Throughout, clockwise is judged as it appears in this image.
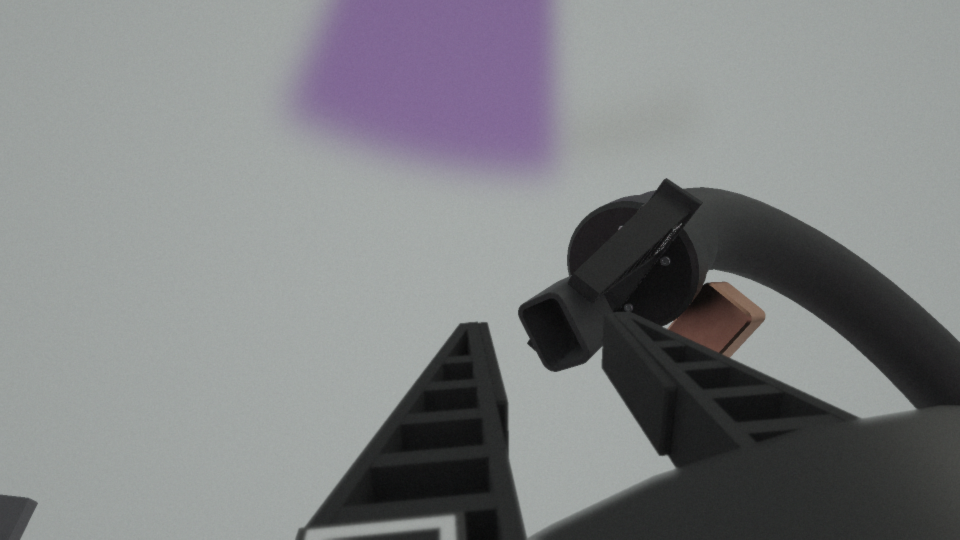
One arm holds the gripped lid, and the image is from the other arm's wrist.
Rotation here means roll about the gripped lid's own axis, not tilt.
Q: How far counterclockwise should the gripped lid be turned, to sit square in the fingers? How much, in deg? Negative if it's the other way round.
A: +28
